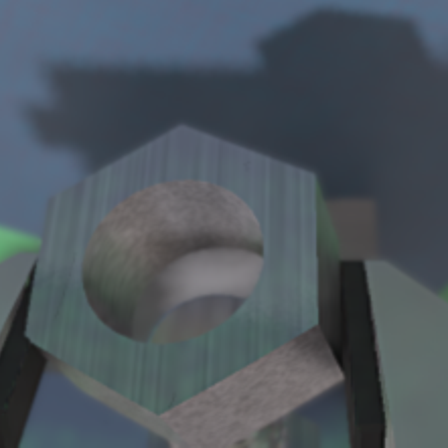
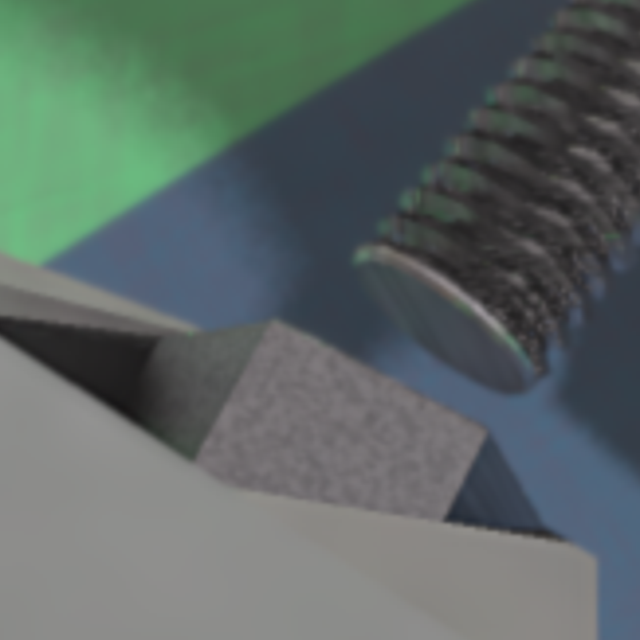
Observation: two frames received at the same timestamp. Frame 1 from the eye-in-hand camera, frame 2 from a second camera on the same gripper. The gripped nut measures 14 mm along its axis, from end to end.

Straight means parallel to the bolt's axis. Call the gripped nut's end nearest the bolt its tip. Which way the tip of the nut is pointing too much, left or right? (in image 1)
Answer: It points too much to the right.
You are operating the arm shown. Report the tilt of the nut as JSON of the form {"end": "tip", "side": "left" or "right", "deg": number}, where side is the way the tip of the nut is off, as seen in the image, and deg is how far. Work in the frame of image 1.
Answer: {"end": "tip", "side": "right", "deg": 12}
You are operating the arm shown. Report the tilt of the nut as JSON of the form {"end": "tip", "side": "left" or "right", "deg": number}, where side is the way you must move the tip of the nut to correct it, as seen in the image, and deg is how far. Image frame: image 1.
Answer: {"end": "tip", "side": "left", "deg": 12}
